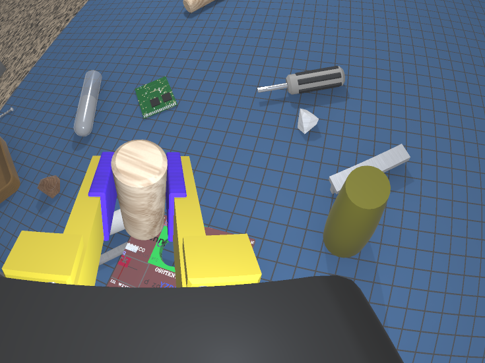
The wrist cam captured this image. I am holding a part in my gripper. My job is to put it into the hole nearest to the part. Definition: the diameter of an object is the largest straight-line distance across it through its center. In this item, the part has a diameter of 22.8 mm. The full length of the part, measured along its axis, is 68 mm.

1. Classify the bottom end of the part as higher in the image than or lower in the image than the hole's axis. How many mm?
Lower, 3.4 mm
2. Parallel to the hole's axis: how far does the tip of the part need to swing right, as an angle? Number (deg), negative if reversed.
18
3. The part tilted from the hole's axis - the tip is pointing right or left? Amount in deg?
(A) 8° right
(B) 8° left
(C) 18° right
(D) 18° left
D
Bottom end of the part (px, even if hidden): [143, 222]
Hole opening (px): [175, 250]
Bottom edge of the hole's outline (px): [175, 266]
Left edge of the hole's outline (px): [159, 252]
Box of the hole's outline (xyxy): [159, 235, 191, 266]
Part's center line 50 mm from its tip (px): [140, 181]
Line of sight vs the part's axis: 21°
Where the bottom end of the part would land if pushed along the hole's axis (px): [174, 255]
